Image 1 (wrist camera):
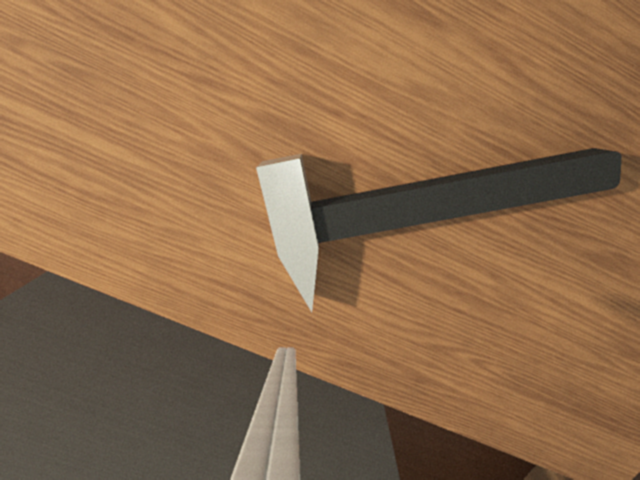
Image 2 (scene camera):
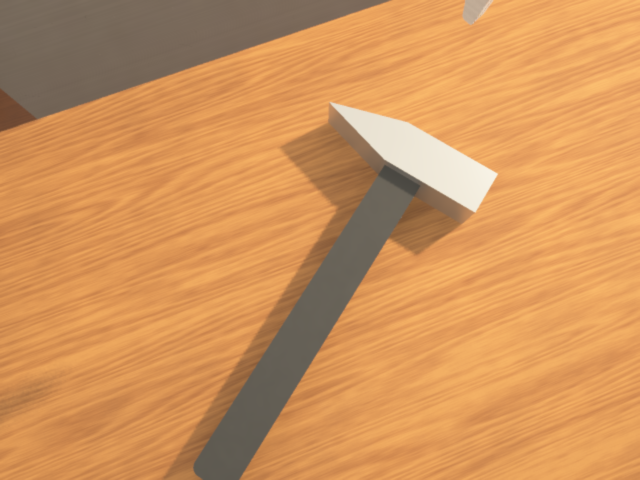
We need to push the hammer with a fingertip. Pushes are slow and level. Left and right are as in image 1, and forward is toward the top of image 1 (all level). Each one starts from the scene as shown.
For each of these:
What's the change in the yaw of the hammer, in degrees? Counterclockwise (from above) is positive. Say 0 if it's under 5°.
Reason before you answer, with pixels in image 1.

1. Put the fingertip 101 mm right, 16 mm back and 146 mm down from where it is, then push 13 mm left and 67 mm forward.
Center of mass: [311, 219]
Path: [442, 248] to [434, 155]
Looking along the push, its line passes 89 mm right of the center of mass.
Pushing on the right turns it counterclockwise.
Answer: 25

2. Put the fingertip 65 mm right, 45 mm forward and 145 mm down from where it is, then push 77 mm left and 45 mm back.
Center of mass: [311, 219]
Path: [399, 163] to [287, 226]
Looking along the push, its line passes 3 mm right of the center of mass.
That leaves almost no lever to turn it.
Answer: 0

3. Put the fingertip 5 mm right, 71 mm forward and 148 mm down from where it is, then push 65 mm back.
Center of mass: [311, 219]
Path: [309, 123] to [310, 217]
Looking along the push, its line passes 1 mm right of the center of mass.
That leaves almost no lever to turn it.
Answer: 0
